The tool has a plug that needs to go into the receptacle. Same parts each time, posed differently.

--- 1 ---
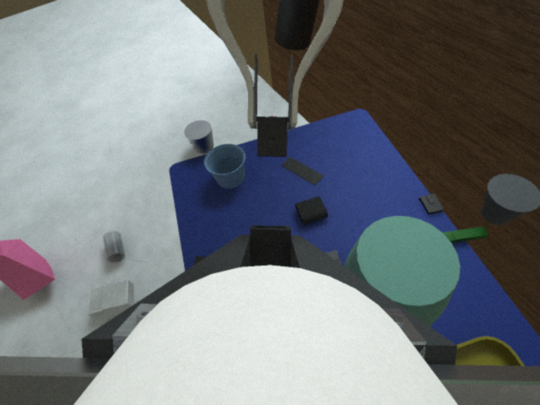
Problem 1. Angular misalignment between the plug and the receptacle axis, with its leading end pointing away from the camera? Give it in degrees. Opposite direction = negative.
0
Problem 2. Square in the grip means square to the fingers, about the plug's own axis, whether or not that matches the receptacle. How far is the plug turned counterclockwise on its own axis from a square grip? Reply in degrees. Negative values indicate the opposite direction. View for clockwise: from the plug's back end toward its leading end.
0
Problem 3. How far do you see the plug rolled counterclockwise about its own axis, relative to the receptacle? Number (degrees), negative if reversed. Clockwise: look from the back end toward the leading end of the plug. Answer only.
0
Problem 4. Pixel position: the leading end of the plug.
(271, 156)
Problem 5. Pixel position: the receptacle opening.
(270, 227)
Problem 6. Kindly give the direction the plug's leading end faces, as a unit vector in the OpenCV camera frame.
[-0.02, 0.99, 0.10]

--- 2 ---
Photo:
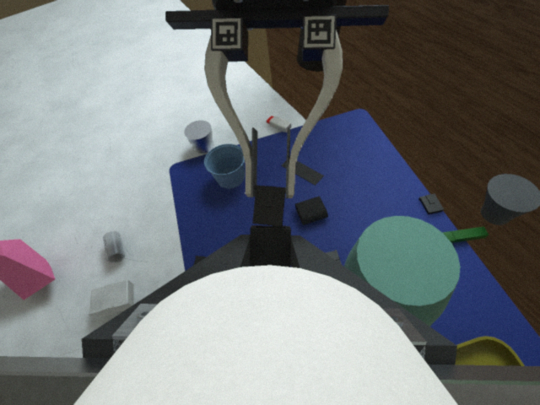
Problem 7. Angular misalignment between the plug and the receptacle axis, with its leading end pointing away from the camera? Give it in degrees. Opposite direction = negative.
-10
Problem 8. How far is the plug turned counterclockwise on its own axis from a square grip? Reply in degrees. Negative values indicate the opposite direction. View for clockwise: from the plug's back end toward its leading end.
0
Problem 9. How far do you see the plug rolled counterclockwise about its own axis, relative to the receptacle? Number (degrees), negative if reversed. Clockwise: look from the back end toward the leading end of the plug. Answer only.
-5
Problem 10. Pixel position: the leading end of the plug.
(267, 225)
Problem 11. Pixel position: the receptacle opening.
(270, 227)
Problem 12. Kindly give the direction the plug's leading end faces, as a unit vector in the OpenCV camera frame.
[-0.09, 0.99, -0.08]

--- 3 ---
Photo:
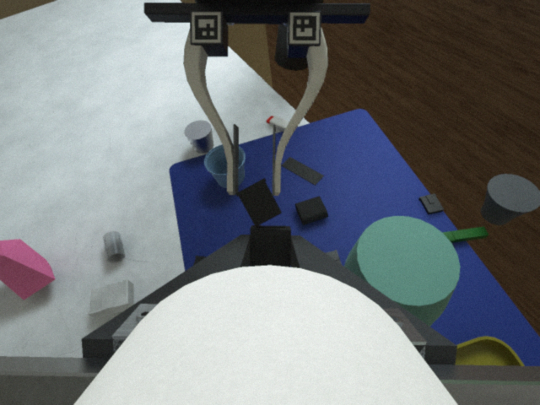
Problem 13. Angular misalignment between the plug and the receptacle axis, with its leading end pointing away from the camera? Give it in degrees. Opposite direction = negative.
0
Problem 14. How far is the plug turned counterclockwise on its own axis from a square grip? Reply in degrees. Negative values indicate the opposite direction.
0
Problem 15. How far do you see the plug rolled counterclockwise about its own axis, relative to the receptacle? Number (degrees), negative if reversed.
-1
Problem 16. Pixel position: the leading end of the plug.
(268, 219)
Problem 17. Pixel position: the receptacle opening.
(270, 227)
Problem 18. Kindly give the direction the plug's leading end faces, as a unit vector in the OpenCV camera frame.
[0.48, 0.88, 0.08]

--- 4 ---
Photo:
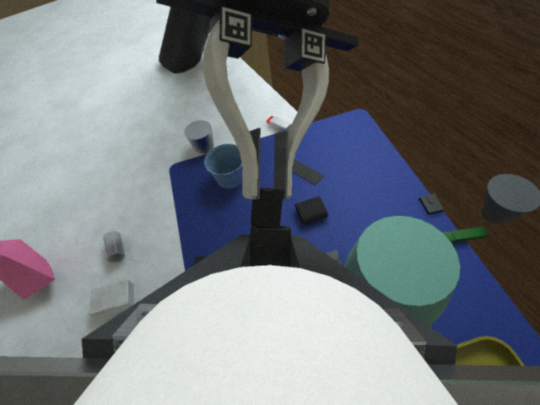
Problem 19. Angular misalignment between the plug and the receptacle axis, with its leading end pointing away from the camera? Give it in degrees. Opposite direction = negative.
6
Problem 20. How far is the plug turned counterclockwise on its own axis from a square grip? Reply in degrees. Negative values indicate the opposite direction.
-31
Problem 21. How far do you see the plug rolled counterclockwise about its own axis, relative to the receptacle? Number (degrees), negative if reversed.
-4
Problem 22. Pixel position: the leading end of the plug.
(265, 226)
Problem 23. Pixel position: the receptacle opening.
(270, 227)
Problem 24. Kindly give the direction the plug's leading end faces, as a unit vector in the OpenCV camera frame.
[-0.09, 0.98, 0.20]

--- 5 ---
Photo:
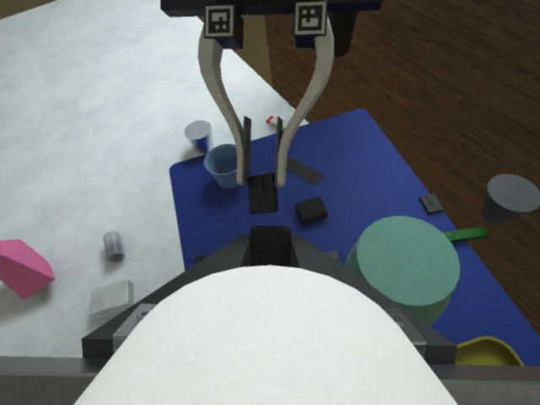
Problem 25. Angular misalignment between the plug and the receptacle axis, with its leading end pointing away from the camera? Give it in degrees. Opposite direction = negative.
-10
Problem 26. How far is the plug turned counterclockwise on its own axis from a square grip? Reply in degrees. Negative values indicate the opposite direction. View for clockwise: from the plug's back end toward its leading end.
-22
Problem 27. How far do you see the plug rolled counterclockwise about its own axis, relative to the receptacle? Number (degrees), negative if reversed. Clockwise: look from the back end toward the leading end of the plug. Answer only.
-30
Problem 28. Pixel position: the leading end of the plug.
(264, 213)
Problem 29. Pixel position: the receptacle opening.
(270, 227)
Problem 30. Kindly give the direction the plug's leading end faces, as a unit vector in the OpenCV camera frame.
[0.07, 0.99, -0.08]

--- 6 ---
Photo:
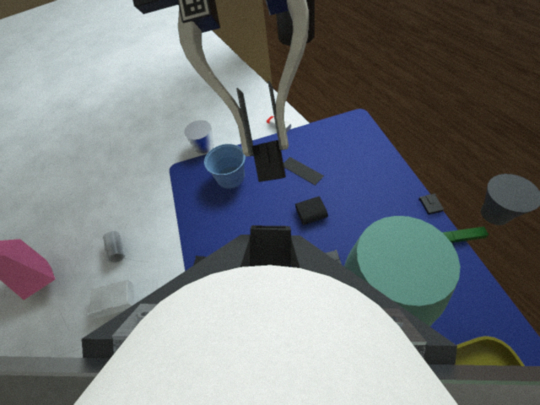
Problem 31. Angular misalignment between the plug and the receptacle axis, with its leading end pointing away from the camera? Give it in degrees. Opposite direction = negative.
1
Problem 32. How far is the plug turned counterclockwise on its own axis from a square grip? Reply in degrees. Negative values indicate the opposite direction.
-25
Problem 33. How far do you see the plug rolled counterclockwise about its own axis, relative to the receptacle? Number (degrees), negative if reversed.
-32
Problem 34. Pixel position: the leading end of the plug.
(272, 179)
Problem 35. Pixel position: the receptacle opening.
(270, 227)
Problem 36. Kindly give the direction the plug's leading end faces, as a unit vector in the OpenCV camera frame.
[0.18, 0.98, 0.11]
